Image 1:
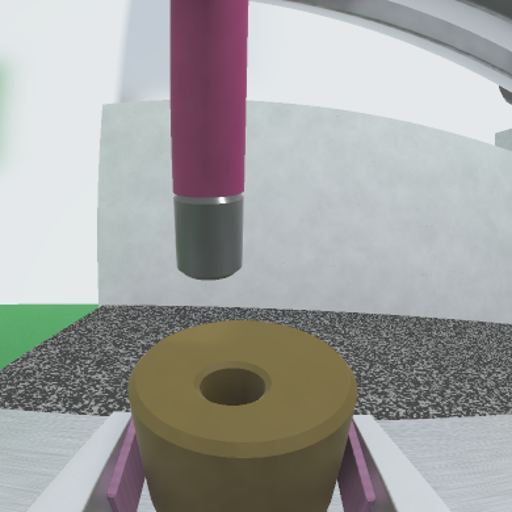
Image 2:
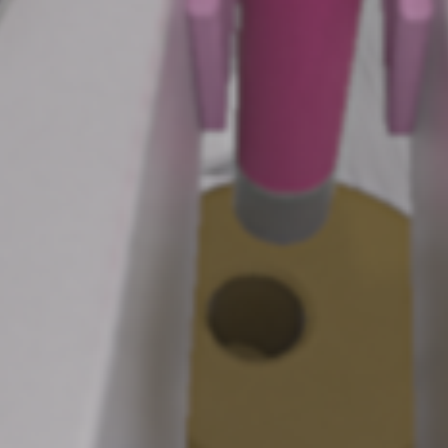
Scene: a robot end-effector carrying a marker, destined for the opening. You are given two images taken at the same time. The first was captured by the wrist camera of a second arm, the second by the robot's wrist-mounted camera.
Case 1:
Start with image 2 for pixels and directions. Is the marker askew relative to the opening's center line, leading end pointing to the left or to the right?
Right
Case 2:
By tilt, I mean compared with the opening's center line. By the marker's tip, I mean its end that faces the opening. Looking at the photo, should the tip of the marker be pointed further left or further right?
It should be pointed further left.
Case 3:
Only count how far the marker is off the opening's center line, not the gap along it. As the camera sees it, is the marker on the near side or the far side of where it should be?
the far side
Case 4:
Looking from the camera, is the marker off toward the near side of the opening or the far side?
Far side
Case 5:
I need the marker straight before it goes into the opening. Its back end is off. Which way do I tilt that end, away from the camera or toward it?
Away from the camera.
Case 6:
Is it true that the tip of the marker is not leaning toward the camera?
Yes
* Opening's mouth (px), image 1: (232, 381)
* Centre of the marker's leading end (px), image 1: (209, 269)
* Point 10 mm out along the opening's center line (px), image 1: (232, 336)
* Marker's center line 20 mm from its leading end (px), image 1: (208, 153)
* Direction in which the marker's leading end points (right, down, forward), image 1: [-0.02, 0.81, 0.59]
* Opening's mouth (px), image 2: (257, 313)
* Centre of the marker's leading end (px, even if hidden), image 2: (281, 206)
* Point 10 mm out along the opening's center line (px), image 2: (265, 281)
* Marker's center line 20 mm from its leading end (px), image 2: (289, 120)
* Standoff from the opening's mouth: 23 mm
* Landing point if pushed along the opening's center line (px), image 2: (260, 285)
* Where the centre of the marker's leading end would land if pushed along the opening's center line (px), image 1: (213, 376)
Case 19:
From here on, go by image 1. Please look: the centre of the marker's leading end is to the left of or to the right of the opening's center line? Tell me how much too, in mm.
4 mm left
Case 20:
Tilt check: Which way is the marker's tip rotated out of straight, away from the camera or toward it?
The tip is rotated 5° away from the camera.
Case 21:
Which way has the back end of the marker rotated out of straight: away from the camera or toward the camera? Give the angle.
Toward the camera, 5°
